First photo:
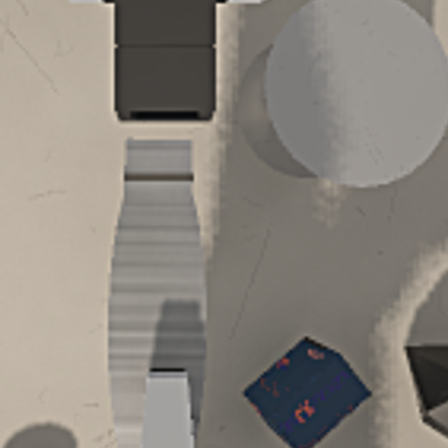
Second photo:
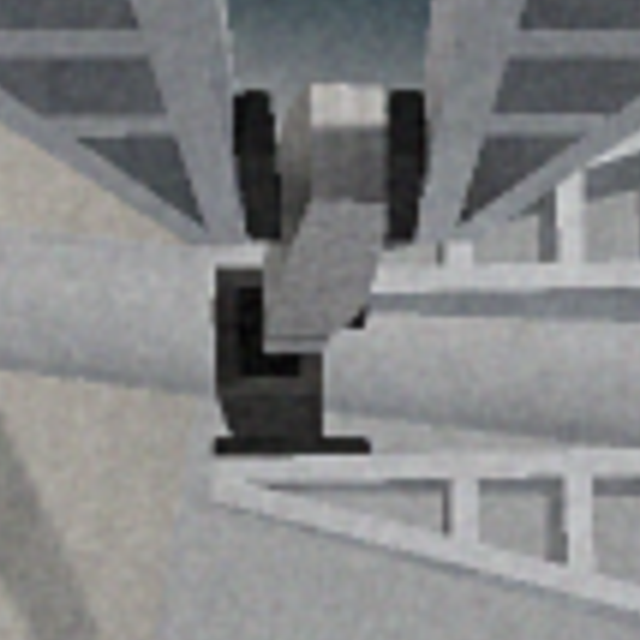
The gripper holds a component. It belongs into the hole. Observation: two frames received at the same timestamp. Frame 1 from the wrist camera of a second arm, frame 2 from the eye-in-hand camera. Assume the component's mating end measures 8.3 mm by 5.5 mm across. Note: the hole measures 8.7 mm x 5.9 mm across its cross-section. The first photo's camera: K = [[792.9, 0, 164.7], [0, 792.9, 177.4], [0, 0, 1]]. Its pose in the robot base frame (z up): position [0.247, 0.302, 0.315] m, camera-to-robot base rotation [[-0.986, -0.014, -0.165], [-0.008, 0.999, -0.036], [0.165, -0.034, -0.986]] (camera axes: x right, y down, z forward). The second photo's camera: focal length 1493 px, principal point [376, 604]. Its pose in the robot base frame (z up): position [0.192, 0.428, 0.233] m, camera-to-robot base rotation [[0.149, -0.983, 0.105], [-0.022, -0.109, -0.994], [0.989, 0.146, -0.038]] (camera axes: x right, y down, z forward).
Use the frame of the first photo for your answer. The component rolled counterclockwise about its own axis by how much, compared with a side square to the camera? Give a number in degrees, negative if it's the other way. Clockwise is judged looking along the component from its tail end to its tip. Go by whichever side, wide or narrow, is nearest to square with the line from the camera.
+1
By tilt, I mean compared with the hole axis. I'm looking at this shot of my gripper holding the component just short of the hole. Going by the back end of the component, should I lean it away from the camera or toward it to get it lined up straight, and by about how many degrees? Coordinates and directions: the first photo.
Away from the camera, 8°
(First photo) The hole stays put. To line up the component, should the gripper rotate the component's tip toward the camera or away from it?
Rotate the tip 8° toward the camera.
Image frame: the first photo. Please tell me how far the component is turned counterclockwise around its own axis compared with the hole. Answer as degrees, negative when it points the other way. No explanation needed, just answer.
0
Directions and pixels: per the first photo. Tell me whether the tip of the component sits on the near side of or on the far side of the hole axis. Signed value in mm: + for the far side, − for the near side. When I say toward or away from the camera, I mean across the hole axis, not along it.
-2.4
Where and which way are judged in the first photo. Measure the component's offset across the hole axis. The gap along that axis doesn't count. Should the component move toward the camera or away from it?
away
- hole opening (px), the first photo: [165, 115]
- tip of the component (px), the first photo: [159, 144]
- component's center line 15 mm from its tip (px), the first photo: [158, 263]
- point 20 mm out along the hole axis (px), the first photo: [165, 270]
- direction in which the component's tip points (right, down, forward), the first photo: [0.01, -0.98, 0.21]
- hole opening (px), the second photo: [267, 330]
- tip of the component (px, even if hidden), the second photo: [292, 309]
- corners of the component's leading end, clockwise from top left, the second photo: [263, 267], [320, 269], [321, 352], [264, 351]
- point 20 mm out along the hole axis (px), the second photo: [256, 260]
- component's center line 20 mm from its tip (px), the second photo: [318, 232]
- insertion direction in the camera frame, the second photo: [-0.03, 0.10, 0.99]
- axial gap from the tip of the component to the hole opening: 4.1 mm
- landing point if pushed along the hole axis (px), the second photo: [293, 322]
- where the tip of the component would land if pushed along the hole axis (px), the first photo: [159, 112]
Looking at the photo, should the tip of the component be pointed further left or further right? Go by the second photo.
It should be pointed further right.
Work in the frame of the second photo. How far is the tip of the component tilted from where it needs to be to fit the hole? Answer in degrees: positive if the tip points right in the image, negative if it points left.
-8°
